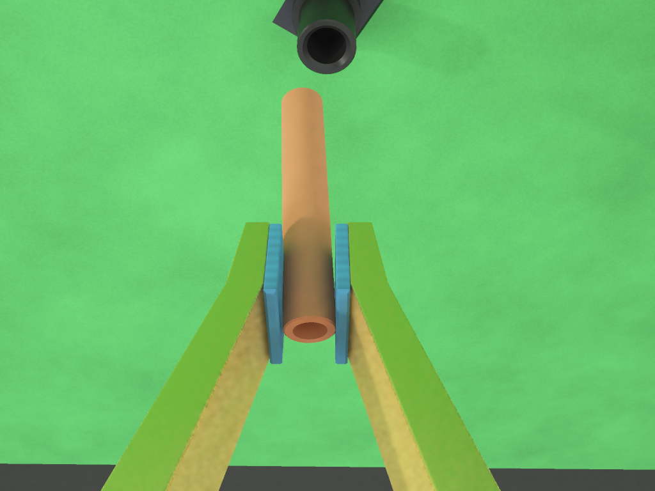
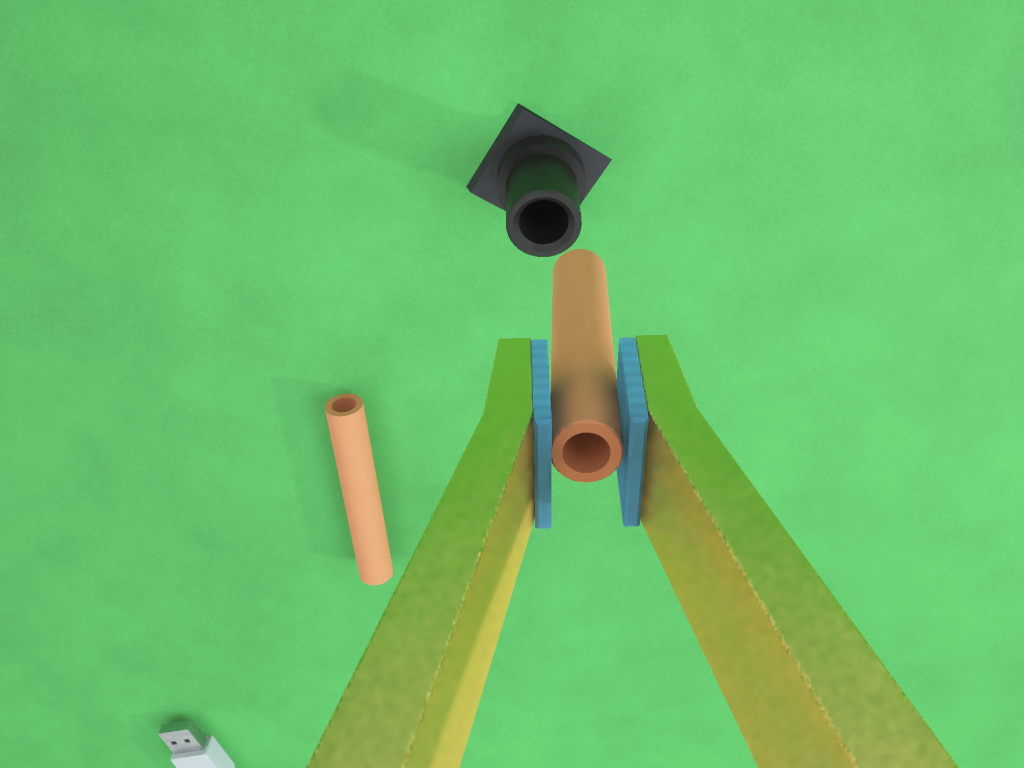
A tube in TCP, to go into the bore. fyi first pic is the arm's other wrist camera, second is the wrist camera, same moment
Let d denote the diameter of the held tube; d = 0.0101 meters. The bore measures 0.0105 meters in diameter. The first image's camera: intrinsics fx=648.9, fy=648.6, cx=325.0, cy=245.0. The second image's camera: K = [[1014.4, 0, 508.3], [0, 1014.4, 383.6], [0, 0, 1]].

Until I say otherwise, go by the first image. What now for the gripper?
Tilt the tube's tail end 3 degrees to the left and 9 degrees nearer to the camera, pivoting on its leading end. Move the tube 5.9 mm to the right and 2.4 mm nearer to the camera. Then guide it straight in.
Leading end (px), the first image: [302, 103]
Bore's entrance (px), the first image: [326, 48]
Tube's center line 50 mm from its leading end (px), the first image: [308, 274]
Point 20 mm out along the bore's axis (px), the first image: [326, 88]
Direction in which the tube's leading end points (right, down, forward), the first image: [-0.04, -0.80, 0.59]
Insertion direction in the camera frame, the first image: [0.00, -0.71, 0.71]
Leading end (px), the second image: [579, 273]
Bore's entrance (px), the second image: [543, 225]
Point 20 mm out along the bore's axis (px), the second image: [547, 275]
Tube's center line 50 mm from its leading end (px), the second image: [584, 406]
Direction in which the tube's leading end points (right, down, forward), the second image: [0.05, -0.48, 0.87]
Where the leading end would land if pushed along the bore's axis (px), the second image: [572, 214]
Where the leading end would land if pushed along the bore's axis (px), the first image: [304, 56]

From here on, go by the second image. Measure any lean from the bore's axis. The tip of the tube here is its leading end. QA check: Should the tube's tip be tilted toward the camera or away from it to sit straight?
The tip should be tilted 9° toward the camera.
